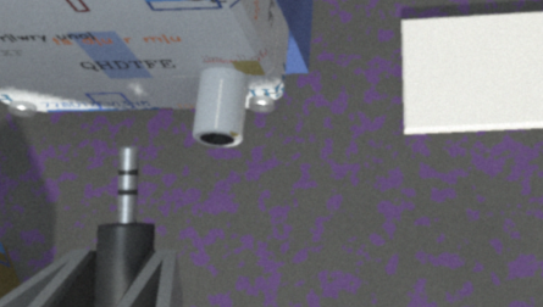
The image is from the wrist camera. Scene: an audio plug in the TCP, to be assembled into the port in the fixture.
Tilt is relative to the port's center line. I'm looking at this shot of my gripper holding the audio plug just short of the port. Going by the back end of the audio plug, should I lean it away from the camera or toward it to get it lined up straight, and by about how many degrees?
Toward the camera, 19°
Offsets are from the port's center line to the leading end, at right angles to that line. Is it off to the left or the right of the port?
left
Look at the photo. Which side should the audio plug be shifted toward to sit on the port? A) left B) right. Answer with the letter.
B
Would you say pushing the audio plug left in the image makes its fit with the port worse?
Yes
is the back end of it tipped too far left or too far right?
right
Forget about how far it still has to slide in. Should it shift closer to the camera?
No
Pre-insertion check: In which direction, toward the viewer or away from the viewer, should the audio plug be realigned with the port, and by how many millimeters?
Away from the viewer, 12.0 mm
